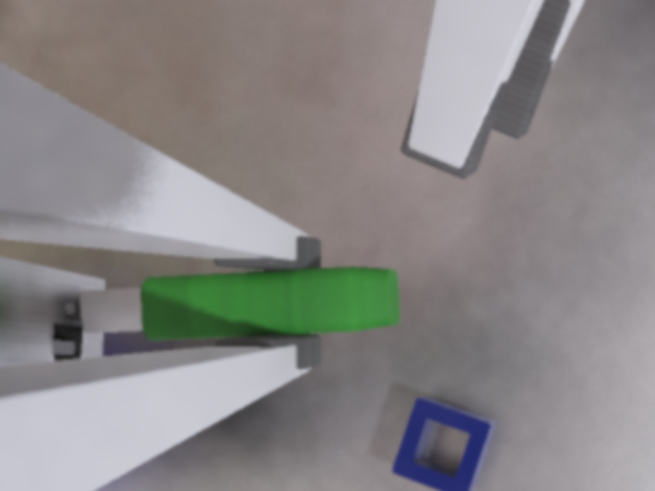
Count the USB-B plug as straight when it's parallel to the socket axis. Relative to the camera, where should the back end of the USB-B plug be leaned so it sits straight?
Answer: Toward the camera

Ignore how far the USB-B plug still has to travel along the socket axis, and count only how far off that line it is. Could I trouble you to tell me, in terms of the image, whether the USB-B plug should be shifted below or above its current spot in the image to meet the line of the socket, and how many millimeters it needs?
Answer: Below, 6.1 mm

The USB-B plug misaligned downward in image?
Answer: No

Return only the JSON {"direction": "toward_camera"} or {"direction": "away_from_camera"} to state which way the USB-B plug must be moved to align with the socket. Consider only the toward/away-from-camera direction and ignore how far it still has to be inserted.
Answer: {"direction": "toward_camera"}

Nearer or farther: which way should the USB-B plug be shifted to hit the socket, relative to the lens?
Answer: Nearer

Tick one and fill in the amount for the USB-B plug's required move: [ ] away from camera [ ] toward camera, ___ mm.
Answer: Toward camera, 4.2 mm

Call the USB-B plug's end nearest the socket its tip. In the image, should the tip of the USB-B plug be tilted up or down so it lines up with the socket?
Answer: up

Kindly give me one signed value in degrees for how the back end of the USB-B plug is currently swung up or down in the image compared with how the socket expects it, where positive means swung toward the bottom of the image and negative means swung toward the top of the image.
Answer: -2°

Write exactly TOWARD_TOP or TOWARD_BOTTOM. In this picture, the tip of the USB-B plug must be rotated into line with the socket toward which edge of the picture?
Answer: TOWARD_TOP
